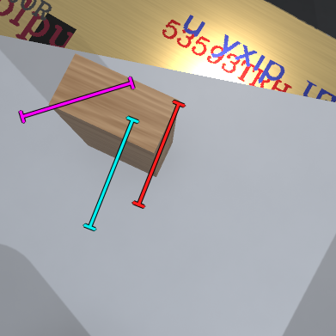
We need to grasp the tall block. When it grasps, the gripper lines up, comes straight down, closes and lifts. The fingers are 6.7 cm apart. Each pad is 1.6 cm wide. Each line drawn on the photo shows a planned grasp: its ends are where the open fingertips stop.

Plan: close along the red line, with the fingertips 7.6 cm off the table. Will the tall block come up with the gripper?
Yes.
